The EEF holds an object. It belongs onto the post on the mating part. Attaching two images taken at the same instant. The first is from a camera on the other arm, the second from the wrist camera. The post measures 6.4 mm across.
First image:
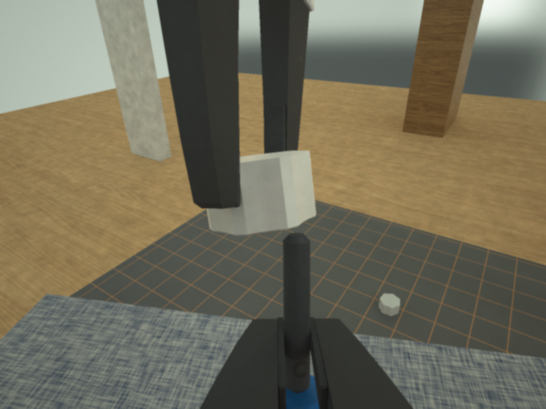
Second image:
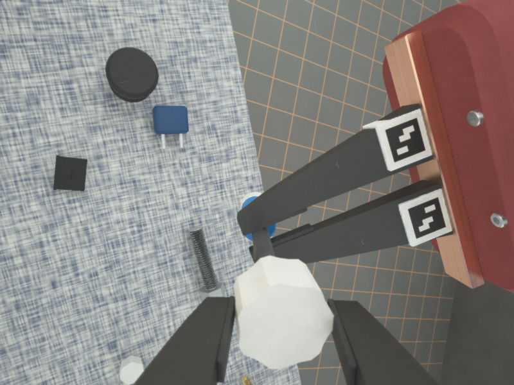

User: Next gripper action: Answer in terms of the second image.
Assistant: Tilt the object's tail end 4° left and 6° to the near side, pivoting on its leading end. Move the object 1 mm left and 8 mm to the near side. Then guide it straight on.
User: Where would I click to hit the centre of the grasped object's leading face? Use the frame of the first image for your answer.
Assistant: (263, 219)
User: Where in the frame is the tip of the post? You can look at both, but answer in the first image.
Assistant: (296, 234)
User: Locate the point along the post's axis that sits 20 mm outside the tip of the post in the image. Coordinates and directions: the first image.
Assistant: (296, 146)
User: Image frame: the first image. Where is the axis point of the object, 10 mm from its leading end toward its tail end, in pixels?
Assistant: (257, 177)
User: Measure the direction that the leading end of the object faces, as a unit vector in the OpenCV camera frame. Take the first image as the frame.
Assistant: [0.13, 0.97, 0.18]
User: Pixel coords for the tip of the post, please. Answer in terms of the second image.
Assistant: (265, 264)
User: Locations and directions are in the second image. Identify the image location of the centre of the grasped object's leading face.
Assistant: (274, 293)
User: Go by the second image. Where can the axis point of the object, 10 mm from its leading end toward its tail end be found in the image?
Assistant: (282, 316)
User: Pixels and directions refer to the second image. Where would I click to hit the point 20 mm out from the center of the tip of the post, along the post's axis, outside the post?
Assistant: (272, 300)
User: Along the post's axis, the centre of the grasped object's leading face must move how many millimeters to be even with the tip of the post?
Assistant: 3 mm
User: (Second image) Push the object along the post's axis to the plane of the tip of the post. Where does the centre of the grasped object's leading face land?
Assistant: (273, 288)
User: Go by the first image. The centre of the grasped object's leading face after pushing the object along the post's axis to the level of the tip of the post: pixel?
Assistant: (263, 234)
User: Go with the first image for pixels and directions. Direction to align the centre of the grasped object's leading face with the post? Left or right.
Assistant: Right
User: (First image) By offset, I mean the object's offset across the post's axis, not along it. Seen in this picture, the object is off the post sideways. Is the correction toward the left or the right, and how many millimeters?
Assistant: Toward the right, 8 mm
